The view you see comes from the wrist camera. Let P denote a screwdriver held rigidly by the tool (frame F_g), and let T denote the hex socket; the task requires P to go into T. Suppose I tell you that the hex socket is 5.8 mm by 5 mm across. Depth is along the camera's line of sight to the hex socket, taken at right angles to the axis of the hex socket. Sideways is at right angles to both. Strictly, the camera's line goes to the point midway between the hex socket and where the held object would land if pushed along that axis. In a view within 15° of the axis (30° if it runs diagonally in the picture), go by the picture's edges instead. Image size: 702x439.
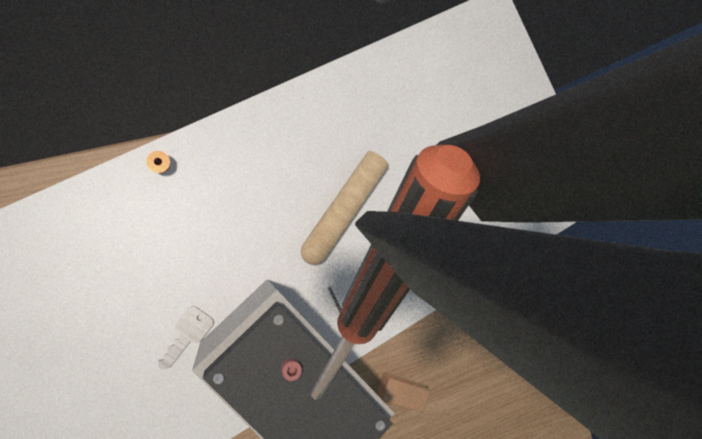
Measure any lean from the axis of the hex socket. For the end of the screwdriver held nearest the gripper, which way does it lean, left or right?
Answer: right
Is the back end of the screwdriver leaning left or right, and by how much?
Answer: Right, 16°
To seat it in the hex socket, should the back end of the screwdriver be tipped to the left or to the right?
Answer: left
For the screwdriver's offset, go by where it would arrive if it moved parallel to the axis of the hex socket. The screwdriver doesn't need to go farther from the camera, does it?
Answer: No, it doesn't.
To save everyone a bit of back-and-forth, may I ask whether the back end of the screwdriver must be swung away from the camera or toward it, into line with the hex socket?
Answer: Away
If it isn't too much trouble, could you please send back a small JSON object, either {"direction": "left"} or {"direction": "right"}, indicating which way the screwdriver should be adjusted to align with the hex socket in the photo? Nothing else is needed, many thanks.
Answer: {"direction": "left"}
